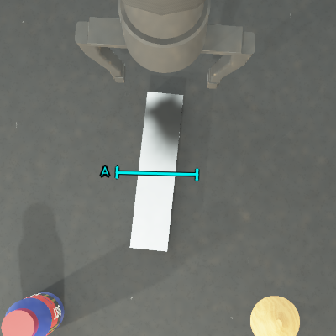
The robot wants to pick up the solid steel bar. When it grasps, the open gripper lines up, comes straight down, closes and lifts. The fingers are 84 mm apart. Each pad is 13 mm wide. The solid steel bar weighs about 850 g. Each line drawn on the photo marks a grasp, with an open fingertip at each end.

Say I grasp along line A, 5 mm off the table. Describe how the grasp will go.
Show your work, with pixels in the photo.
Open fingertips: [117, 172] and [197, 174]
Way in: clear.
The fingers overlap it by 13 mm from their tips.
Width at the pads: 38 mm
Once gripped, the pads press on it about 5° from head-on.
Weight: about 850 g
Center of mass: [157, 171], 2 mm horizontally from the middle of where it's gripped
The pads can hold that.
Answer: It's held firmly, and lifts cleanly.
